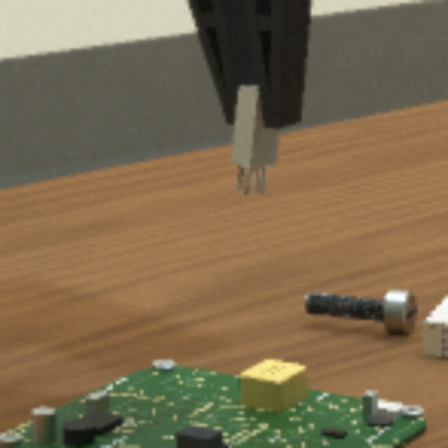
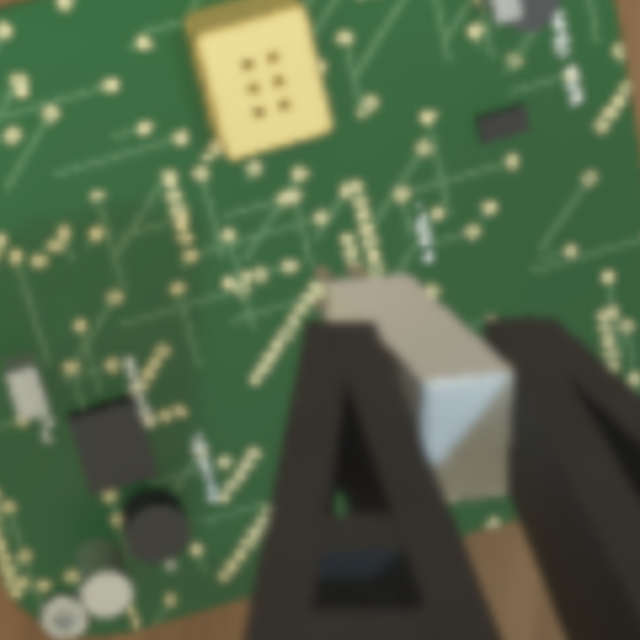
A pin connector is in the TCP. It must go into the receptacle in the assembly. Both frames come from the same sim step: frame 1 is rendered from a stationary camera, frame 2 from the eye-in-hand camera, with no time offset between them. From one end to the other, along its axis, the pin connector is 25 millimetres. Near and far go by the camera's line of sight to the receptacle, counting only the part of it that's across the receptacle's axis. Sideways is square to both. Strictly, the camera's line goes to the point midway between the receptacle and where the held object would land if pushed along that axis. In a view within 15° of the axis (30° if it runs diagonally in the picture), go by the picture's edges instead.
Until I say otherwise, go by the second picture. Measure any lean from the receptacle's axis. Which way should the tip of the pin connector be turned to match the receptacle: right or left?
Right
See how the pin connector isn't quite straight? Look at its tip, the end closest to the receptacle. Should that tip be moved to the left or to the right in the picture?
Right
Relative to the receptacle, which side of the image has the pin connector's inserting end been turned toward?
Left
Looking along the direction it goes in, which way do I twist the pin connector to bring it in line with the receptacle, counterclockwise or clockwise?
Twist it 14° counterclockwise.
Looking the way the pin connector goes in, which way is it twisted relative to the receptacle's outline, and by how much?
Clockwise, 14°
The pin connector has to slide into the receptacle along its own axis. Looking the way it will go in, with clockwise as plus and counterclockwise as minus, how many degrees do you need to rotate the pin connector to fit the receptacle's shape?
-14°
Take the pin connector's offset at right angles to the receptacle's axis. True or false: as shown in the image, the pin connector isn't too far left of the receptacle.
False
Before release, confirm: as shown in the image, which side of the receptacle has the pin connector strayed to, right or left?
Left
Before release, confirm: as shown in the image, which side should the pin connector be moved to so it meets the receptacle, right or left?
Right
